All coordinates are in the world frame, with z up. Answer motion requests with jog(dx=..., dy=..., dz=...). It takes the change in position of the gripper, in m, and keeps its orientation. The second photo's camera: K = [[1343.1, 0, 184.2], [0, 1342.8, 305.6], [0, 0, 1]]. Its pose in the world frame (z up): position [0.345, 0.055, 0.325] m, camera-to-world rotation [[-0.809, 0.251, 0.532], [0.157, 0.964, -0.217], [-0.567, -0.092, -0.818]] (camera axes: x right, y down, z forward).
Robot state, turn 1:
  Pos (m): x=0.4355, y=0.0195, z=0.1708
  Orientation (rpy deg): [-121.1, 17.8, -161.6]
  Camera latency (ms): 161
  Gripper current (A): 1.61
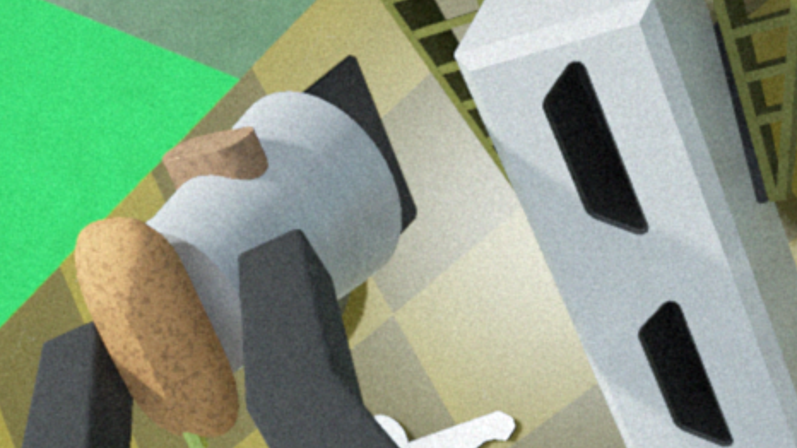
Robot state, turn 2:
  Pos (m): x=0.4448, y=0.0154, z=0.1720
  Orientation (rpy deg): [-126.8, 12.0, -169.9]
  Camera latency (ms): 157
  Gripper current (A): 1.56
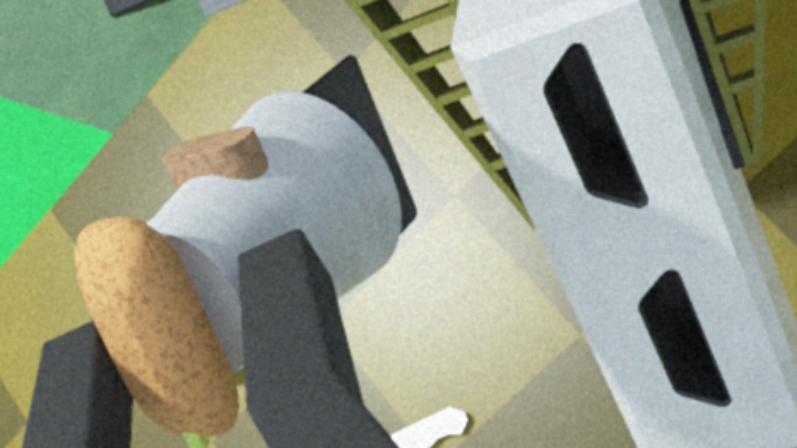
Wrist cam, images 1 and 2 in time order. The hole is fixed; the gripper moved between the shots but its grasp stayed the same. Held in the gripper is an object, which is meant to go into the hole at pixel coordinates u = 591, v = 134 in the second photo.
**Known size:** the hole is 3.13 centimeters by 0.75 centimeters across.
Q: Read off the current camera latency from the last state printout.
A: 157 ms
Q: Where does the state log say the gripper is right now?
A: x=0.4448, y=0.0154, z=0.1720
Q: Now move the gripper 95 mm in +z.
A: jog(dx=0.0000, dy=0.0000, dz=0.0950)
